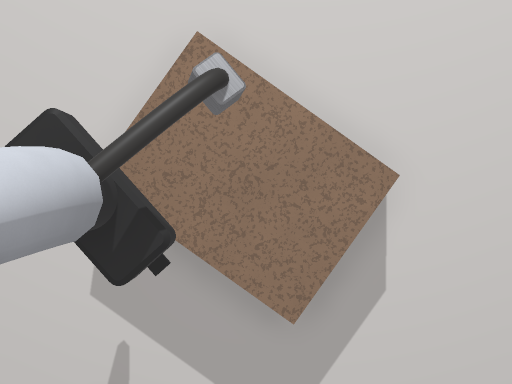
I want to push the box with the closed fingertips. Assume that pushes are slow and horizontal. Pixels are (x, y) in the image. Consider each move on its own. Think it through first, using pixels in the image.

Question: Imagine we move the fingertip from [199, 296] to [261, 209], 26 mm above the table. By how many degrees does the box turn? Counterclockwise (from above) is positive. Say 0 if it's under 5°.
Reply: Center of mass: [245, 178]
Looking along the push, its line passes 28 mm right of the center of mass.
Pushing on the right turns it counterclockwise.
Answer: 10

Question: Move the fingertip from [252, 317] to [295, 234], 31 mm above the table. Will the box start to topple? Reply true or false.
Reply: Center of mass: [245, 178]
The push is 31 mm up, and the edge of the base is 93 mm past the center of mass.
Tipping takes table friction over about 3.0, and most tables have less.
Answer: false

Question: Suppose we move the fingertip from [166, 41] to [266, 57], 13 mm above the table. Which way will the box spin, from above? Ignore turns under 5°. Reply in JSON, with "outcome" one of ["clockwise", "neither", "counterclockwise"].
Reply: Center of mass: [245, 178]
Looking along the push, its line passes 115 mm left of the center of mass.
Pushing on the left turns it clockwise.
Answer: {"outcome": "clockwise"}
